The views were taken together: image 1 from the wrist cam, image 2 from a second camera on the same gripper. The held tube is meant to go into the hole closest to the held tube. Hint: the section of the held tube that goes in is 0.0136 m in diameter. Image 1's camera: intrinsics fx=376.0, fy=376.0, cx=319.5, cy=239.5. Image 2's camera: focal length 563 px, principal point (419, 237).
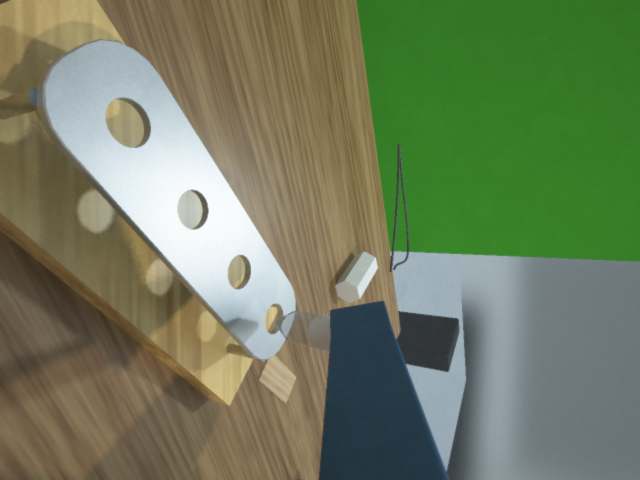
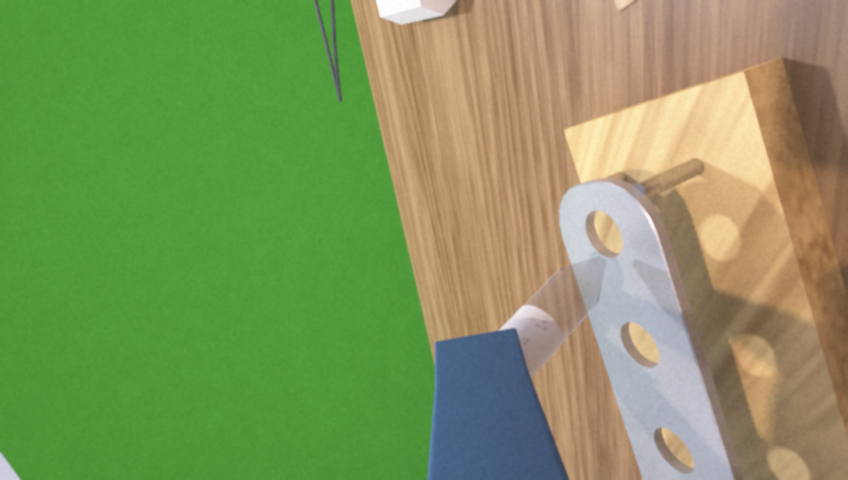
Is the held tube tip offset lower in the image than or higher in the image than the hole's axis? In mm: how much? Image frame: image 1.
Lower, 1.7 mm
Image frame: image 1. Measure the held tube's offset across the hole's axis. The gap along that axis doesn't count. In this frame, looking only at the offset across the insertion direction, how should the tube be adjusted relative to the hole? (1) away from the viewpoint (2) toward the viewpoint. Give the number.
1
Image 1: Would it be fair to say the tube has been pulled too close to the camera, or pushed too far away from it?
pulled
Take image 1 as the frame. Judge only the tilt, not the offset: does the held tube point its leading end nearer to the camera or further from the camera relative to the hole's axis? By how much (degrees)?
Further, 17 degrees
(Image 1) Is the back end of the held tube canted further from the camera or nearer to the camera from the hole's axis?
Nearer
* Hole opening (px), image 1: (274, 318)
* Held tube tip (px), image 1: (277, 323)
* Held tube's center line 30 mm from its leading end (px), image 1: (323, 332)
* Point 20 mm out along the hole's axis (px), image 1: (309, 324)
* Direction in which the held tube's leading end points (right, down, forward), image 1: [-0.69, 0.03, 0.72]
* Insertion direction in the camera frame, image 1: [-0.87, -0.03, 0.49]
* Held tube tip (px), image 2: (601, 261)
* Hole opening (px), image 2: (603, 234)
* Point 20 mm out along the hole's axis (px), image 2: (549, 259)
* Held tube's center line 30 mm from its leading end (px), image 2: (537, 330)
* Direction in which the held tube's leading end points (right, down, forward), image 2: [0.69, -0.57, 0.44]
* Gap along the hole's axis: 7.2 mm
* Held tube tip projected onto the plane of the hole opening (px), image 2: (620, 251)
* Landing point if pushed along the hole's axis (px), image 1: (265, 321)
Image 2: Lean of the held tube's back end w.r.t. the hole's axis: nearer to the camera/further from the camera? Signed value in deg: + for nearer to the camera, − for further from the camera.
5
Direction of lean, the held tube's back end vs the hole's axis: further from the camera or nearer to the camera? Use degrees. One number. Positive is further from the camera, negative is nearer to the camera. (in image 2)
-5
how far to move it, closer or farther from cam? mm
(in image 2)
farther, 3.1 mm
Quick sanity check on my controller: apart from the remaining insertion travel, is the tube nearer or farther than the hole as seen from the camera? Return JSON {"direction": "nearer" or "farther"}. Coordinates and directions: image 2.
{"direction": "nearer"}
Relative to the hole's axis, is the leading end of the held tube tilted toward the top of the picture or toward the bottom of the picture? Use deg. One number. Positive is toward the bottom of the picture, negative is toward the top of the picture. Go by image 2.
-16
